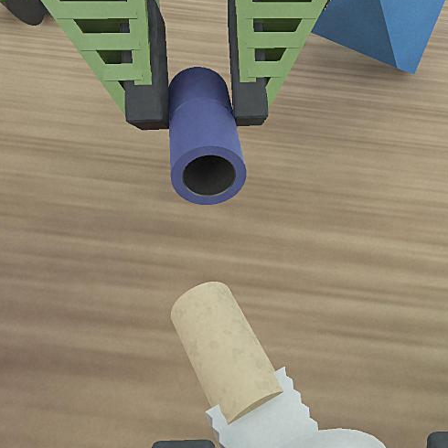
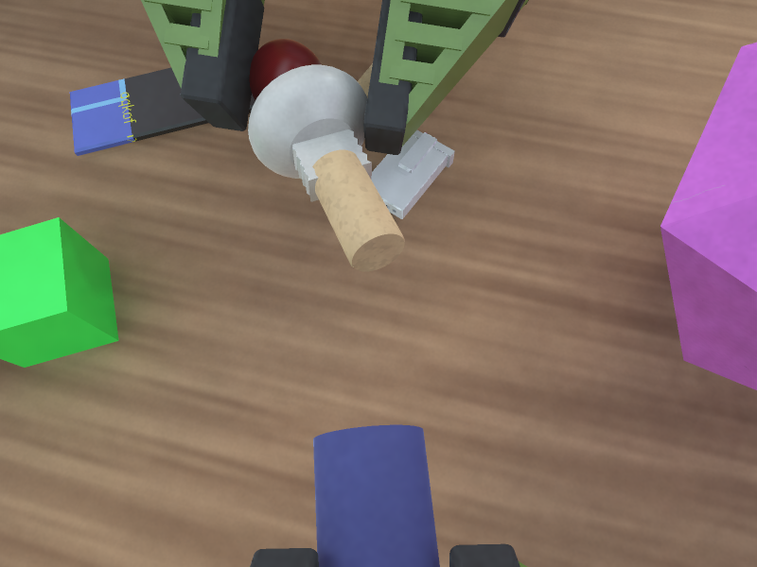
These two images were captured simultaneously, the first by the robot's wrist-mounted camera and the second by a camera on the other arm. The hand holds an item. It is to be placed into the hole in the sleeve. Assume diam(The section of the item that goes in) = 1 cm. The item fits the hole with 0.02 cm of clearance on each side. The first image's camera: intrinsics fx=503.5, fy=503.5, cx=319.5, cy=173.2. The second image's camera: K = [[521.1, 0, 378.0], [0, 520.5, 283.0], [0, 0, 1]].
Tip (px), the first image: (199, 302)
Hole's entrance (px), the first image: (209, 176)
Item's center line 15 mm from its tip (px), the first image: (240, 382)
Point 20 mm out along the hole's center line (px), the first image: (218, 245)
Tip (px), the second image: (378, 253)
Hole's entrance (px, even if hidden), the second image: (368, 435)
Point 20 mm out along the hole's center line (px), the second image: (358, 301)
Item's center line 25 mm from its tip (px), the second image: (326, 154)
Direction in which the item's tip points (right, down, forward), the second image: [0.40, 0.78, -0.49]
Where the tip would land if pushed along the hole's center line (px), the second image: (396, 435)
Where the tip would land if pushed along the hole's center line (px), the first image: (190, 188)
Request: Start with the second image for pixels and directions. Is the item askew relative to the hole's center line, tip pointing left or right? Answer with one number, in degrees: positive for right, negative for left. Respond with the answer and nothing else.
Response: 18
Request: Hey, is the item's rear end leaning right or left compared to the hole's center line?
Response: Left
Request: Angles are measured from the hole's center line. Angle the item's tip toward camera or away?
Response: away
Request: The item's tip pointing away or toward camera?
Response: toward
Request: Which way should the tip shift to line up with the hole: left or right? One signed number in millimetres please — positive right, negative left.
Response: -3.9
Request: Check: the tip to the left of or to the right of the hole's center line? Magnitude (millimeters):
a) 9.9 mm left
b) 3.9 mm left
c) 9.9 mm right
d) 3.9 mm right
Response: d
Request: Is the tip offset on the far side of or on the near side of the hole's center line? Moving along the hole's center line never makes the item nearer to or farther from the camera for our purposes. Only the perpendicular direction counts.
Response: Far side
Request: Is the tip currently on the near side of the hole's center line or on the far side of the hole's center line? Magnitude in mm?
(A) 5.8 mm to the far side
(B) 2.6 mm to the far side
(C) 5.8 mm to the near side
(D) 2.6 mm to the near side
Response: B
